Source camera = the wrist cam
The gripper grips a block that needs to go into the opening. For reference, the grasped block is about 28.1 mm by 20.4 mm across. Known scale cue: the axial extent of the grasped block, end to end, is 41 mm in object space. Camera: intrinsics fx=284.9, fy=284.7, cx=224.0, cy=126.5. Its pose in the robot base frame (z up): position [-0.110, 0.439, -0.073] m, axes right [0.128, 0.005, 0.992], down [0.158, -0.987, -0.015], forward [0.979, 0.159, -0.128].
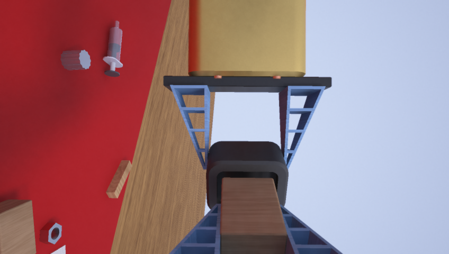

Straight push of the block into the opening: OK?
Yes. It's lined up and straight, so push it straight in.
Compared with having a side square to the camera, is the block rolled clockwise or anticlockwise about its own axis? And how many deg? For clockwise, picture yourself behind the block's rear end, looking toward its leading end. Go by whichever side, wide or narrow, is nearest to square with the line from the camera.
6.7° clockwise
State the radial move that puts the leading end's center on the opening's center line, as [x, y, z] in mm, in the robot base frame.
[0.0, 0.0, 0.0]
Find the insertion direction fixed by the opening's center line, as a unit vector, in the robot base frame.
[0.83, 0.54, -0.10]
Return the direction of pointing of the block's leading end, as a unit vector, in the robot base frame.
[0.83, 0.54, -0.10]
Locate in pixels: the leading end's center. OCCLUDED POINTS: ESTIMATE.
(247, 192)
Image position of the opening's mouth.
(246, 191)
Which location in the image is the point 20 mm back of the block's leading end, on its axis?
(249, 217)
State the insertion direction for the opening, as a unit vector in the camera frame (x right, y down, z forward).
[0.01, -0.40, 0.91]
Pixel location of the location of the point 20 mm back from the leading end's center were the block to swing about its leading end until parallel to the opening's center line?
(249, 217)
